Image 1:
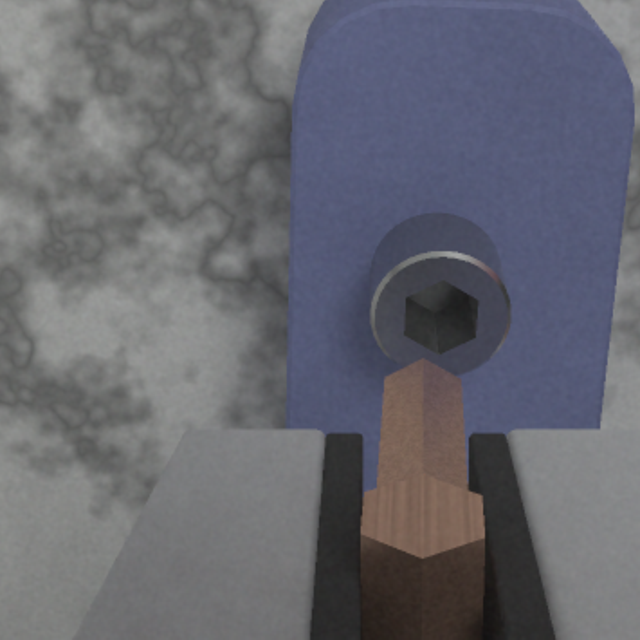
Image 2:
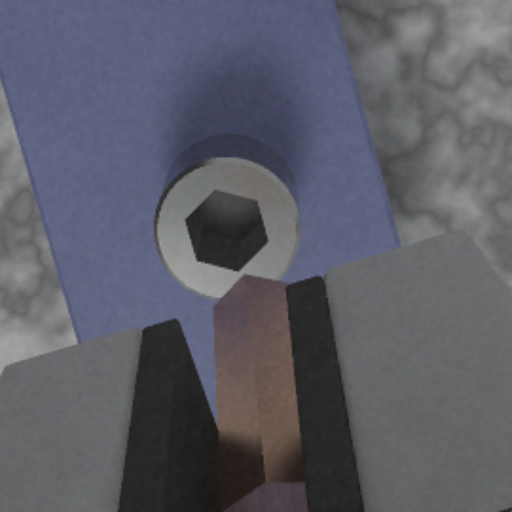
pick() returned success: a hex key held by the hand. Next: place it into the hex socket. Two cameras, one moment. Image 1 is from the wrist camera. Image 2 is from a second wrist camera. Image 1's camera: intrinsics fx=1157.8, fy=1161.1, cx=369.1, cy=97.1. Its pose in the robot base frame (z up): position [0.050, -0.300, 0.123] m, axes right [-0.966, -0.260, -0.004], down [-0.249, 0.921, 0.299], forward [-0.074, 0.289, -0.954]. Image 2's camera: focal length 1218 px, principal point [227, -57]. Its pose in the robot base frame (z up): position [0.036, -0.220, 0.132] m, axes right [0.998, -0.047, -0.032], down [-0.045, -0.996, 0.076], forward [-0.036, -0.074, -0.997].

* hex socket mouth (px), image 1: [441, 317]
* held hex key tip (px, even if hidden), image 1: [422, 395]
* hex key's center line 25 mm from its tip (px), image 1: [420, 614]
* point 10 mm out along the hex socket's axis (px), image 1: [447, 375]
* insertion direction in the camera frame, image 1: [0.00, -0.30, 0.95]
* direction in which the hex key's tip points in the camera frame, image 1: [0.05, -0.25, 0.97]
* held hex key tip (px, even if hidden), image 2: [257, 313]
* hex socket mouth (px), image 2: [226, 230]
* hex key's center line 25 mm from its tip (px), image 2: [281, 503]
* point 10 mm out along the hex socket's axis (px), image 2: [222, 269]
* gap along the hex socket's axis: 16.3 mm
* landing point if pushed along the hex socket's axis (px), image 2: [259, 243]
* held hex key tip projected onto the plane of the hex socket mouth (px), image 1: [415, 298]

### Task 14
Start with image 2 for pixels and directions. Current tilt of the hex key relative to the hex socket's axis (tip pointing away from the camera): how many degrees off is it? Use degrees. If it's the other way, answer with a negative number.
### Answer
-2

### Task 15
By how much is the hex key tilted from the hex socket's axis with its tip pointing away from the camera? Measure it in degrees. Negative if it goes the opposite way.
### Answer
-2

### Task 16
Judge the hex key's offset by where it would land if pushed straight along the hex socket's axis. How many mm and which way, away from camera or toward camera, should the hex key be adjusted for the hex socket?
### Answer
0.9 mm toward the camera.

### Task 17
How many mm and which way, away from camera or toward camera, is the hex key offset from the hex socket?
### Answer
0.9 mm away from the camera.

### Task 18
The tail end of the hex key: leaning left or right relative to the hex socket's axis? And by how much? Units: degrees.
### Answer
right, 3 deg

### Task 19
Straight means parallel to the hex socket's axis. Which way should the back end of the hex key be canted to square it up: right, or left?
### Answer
It should be canted left.

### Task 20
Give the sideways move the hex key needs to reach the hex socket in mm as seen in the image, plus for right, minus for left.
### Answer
-2.9 mm

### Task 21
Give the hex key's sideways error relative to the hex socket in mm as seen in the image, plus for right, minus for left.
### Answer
+2.9 mm
